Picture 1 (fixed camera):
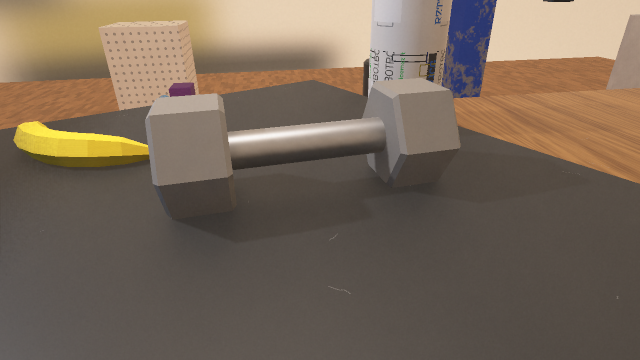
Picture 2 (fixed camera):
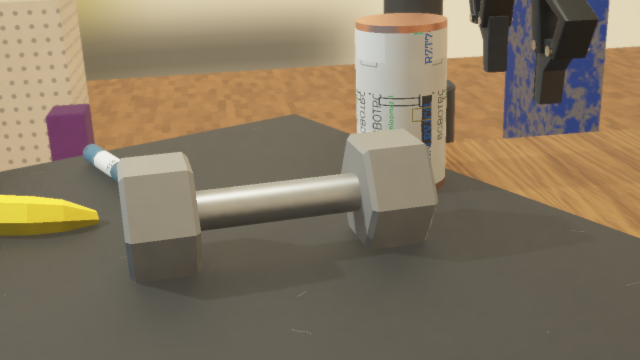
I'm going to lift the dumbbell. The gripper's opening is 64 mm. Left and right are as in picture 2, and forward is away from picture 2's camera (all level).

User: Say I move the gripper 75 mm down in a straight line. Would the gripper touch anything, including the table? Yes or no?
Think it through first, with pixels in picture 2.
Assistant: Path of the gripper's tip: (518, 84) to (512, 225)
Height above the table: 115 mm to 40 mm
Nothing is in the way.
Answer: No
